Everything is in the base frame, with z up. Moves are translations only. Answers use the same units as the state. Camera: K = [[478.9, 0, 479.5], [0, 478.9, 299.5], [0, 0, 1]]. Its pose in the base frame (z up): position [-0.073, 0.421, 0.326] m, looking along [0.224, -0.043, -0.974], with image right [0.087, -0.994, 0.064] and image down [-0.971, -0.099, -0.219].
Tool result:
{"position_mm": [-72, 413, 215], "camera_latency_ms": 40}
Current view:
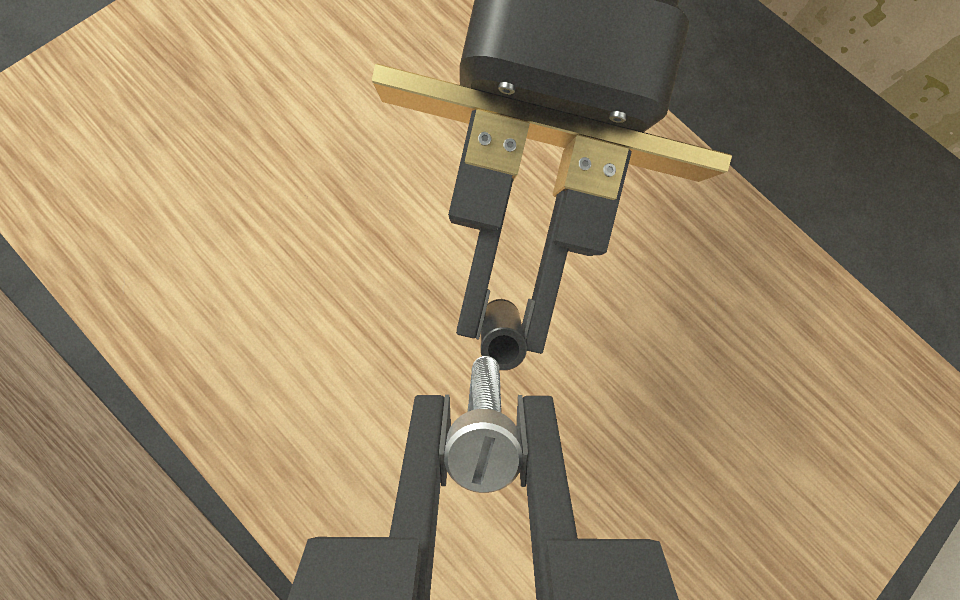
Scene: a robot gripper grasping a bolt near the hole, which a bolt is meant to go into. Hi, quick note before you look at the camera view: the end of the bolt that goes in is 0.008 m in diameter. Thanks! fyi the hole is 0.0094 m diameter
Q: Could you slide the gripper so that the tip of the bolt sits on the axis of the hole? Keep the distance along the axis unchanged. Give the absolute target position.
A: [-70, 408, 216]
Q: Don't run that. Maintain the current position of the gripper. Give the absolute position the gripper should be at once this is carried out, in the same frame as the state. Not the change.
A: [-72, 413, 215]
